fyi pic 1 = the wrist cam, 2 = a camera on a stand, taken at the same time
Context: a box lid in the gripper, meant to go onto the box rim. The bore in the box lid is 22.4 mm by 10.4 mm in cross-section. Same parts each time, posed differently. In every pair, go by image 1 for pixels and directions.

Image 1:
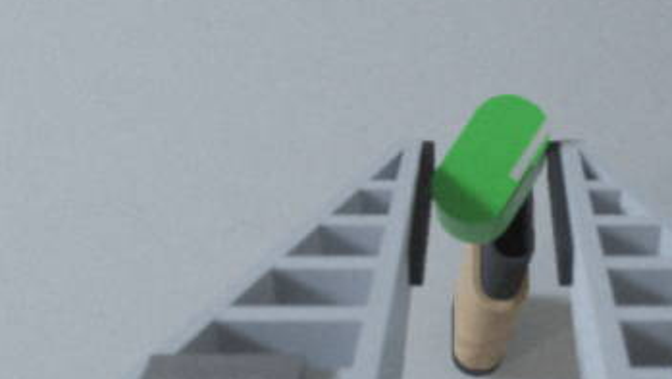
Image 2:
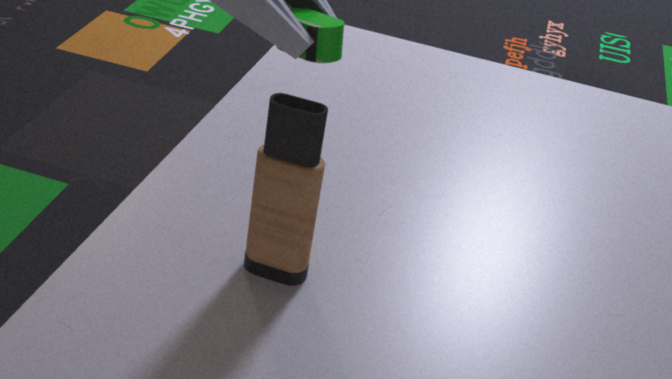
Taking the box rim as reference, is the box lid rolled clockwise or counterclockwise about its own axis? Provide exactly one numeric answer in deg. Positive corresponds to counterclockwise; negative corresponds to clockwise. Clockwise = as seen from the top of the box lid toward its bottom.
-31.4
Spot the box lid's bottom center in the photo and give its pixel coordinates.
(491, 181)

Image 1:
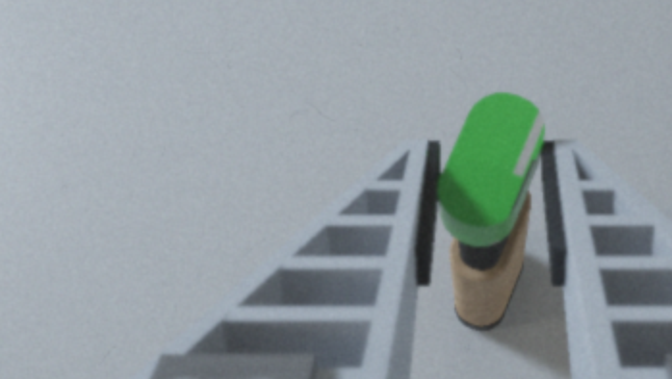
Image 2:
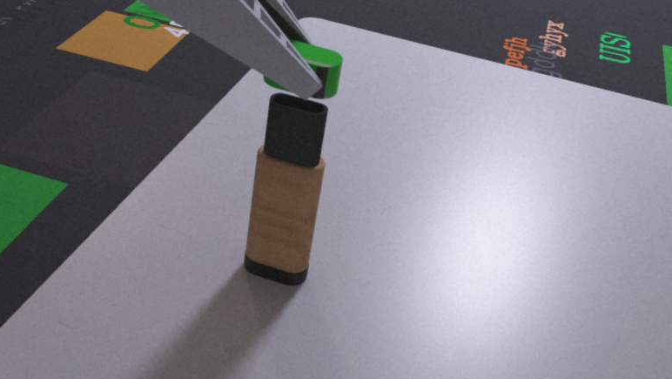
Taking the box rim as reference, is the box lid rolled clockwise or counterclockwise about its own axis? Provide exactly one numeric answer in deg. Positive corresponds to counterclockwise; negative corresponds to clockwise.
0.0
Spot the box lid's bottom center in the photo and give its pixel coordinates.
(490, 181)
